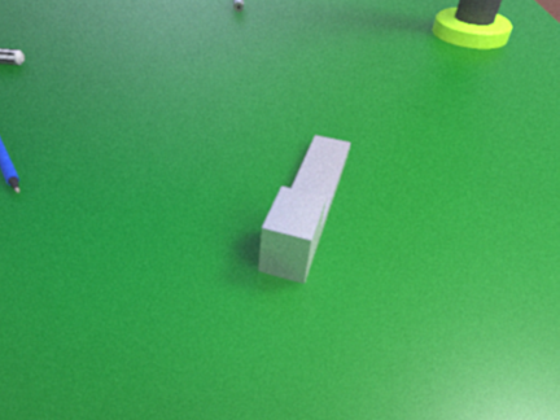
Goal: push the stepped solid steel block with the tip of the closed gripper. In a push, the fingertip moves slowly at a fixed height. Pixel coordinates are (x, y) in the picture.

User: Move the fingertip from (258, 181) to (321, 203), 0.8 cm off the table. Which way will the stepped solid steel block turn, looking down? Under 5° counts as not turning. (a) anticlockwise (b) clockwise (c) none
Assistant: b
